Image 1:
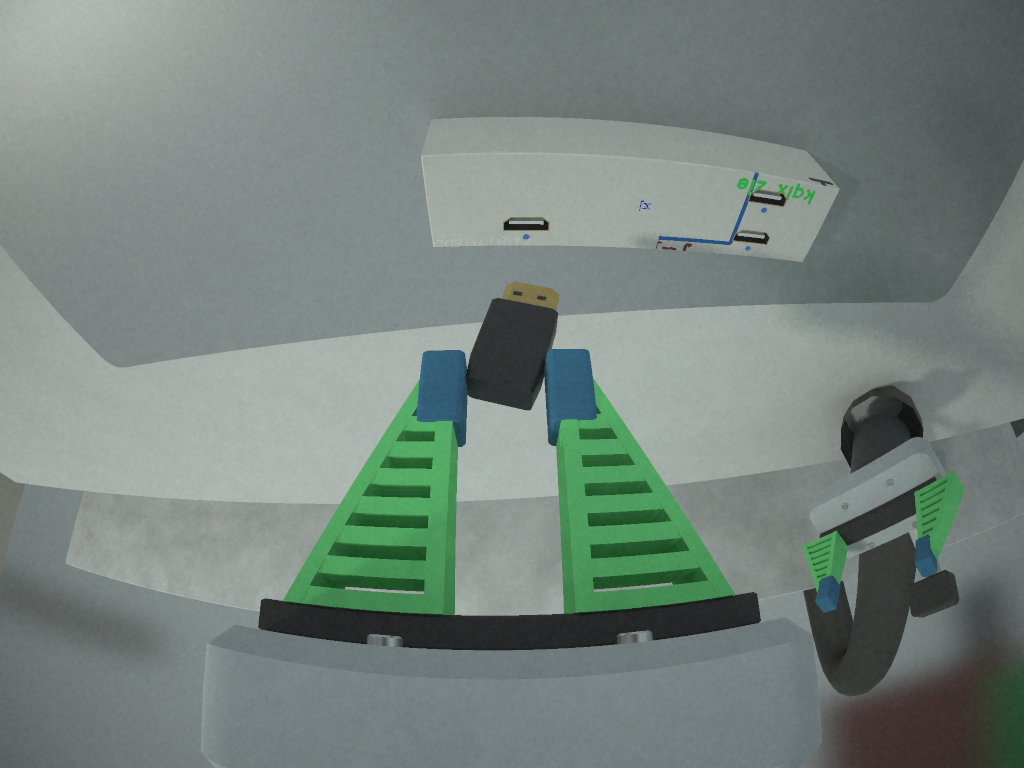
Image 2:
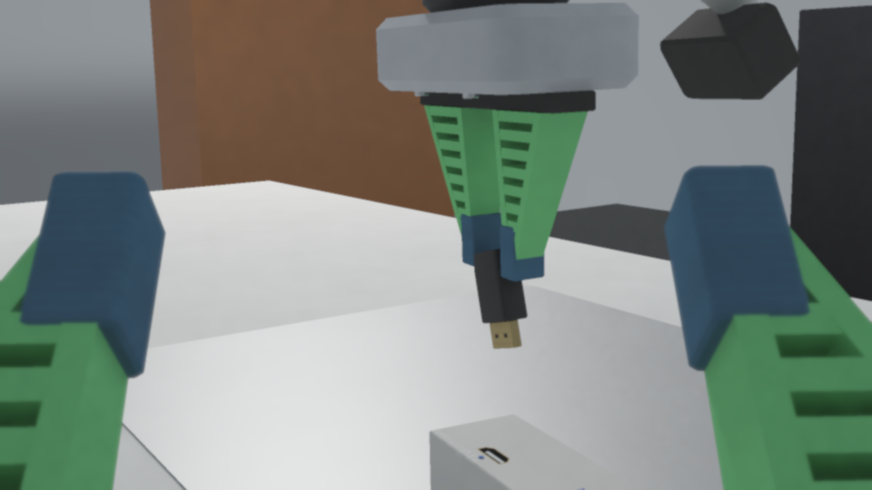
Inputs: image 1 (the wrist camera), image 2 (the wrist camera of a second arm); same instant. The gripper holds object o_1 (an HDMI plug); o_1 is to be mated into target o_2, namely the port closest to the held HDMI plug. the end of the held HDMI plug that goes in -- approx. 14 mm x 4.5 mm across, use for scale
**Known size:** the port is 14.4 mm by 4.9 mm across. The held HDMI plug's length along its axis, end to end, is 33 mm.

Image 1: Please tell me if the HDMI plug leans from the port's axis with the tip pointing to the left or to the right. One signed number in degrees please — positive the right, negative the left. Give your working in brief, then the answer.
Tip at (533, 290)
30 mm back along its center line: (502, 383)
If it were straight, that would be at (538, 386)
The difference has a component of 36.4 px to the left
At about 4.52 px/mm, that's 36.4 / 4.52 = 8.1 mm
Its tail end leans asin(8.1 / 30) = 16° that way, so its tip points to the right
Answer: 16
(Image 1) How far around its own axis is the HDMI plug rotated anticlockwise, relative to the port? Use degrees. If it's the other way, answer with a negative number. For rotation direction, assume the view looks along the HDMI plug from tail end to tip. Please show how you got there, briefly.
Across its tip, its midline runs from (507, 285) to (559, 295)
Matched to the port, that would run from (507, 285) to (559, 295)
So it's rolled about 0°
Answer: 0
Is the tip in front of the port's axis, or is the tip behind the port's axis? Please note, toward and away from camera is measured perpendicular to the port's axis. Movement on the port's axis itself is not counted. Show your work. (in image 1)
Image 1: tip at (533, 290), port at (526, 223)
Image 2: tip at (509, 347), port at (494, 454)
Let g be the gap along the axis, d the offset away from image 1's camera, and s the offset to the right in image 1
s ≈ 0.7 mm
In image 1 it looks 17.4 mm out along the axis: 0.59 g + 0.8 d = 17.4
In image 2 it looks 35.1 mm out along the axis: 0.92 g - 0.21 d - 0.32 s = 35.1
Solving: g = 37.1 mm, d = -5.6 mm
Answer: in front
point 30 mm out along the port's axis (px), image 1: (530, 287)
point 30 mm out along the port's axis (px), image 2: (494, 369)
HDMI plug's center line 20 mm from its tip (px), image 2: (499, 288)
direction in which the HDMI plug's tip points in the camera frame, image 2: [0.15, 0.99, -0.06]
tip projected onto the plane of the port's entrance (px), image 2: (509, 452)
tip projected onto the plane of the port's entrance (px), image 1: (527, 209)
